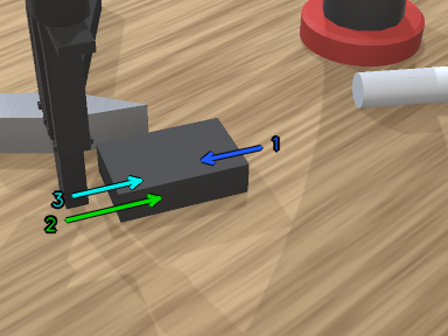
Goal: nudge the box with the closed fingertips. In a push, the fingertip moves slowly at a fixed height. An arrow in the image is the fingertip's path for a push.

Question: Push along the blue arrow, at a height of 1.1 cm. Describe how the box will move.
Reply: It slides along with almost no turn.

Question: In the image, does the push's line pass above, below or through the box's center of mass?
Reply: Through it

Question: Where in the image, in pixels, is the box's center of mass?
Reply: [171, 167]

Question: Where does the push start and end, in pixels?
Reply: From [260, 147] to [203, 160]
